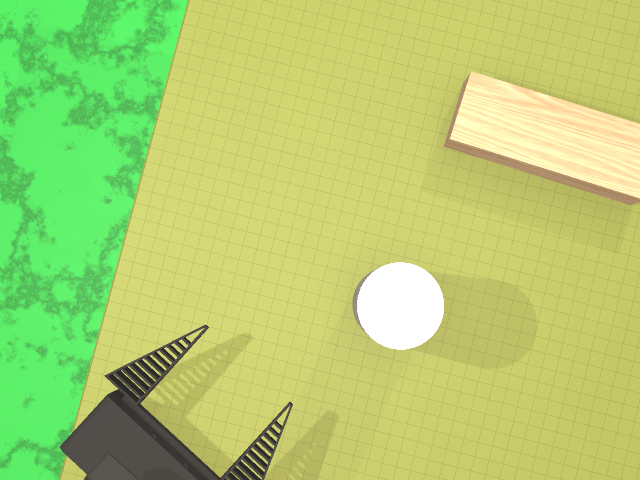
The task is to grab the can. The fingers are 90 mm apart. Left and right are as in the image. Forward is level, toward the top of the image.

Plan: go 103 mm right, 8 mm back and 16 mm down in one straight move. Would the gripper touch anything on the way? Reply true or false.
false
